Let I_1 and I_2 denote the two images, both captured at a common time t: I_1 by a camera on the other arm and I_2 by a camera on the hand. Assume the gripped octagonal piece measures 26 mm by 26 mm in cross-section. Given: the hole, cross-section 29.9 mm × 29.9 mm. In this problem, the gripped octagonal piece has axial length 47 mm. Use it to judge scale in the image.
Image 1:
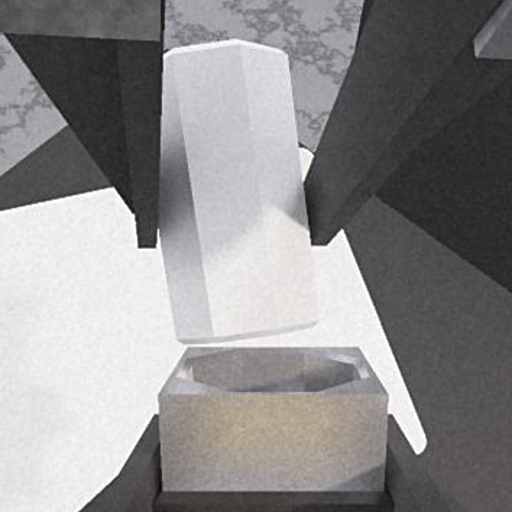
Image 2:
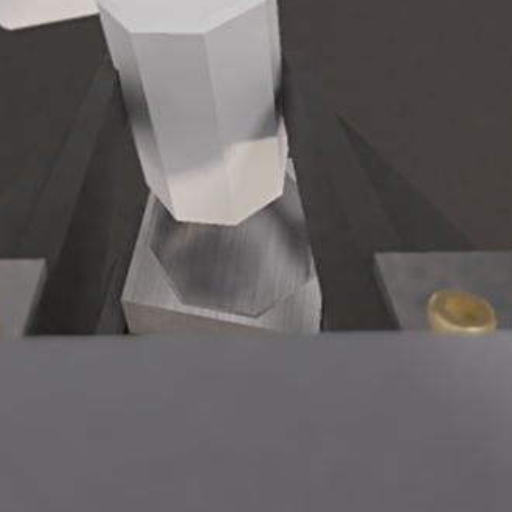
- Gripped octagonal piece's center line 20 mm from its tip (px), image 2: [205, 97]
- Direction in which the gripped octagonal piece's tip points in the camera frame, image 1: [0.13, 0.98, 0.17]
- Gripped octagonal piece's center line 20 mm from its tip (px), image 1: [234, 225]

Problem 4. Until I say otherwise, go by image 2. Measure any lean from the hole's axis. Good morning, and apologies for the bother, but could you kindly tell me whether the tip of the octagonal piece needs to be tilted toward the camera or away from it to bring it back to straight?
Away

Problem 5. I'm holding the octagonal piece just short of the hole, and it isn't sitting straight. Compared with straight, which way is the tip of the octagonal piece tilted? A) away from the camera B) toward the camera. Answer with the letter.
B
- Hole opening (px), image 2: [233, 227]
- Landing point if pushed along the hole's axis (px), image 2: [218, 181]
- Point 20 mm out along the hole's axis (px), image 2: [234, 171]
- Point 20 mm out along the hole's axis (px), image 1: [273, 249]
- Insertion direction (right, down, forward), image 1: [0.00, 0.96, 0.29]
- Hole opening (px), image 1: [273, 366]
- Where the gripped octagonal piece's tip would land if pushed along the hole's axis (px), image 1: [249, 355]

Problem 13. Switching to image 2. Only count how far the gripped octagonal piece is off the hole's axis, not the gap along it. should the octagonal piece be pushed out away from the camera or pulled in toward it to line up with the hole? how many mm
pulled in toward the camera, 10 mm

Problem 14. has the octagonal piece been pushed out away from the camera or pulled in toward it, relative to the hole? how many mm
pushed out away from the camera, 10 mm

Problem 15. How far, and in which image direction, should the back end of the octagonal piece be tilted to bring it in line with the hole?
7° to the right

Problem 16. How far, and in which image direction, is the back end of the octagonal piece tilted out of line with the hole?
7° to the left
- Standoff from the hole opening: 4 mm
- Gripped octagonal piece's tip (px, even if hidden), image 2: [218, 170]
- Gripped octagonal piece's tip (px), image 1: [249, 334]
